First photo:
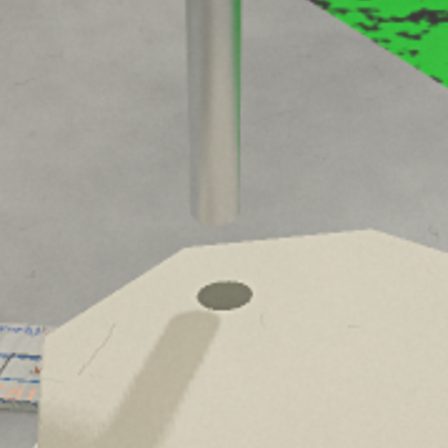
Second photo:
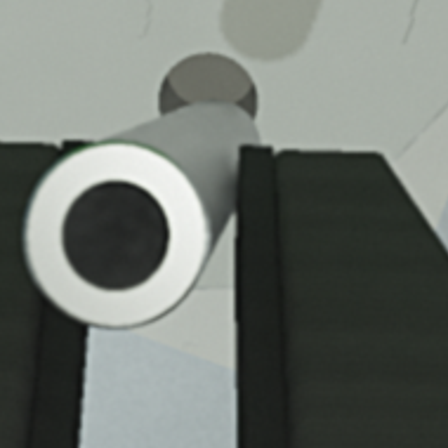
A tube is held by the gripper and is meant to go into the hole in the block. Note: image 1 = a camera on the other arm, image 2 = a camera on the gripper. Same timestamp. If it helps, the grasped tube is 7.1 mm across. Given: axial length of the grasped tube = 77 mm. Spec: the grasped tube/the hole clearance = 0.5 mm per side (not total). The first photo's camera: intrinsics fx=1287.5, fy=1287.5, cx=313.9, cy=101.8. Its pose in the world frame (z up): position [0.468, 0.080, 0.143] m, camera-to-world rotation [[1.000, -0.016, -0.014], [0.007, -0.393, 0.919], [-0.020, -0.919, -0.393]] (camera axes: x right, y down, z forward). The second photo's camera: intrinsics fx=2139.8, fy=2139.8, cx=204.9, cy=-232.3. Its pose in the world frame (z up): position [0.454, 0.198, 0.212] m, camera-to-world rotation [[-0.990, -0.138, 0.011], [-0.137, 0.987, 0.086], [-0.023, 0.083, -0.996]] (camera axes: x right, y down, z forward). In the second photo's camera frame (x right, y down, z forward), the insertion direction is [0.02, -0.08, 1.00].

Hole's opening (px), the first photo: (224, 295)
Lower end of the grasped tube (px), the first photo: (215, 209)
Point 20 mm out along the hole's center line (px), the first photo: (217, 170)
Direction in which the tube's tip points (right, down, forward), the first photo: [-0.04, 0.82, 0.58]
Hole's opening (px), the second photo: (208, 101)
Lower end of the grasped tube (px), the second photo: (213, 148)
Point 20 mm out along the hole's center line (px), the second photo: (201, 169)
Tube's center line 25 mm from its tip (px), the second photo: (193, 165)
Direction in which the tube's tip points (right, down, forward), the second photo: [0.05, 0.13, 0.99]
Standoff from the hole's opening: 14 mm
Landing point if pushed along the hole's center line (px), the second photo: (216, 102)
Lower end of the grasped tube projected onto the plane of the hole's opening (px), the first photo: (220, 295)
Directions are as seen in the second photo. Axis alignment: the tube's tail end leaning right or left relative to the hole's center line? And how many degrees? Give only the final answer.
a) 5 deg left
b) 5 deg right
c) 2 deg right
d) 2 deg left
d
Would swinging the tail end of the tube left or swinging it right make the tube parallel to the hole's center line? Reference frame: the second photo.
Right
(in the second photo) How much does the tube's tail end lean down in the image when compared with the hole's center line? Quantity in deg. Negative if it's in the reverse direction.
-12
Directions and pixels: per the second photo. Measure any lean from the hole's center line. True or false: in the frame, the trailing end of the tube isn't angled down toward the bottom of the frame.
True
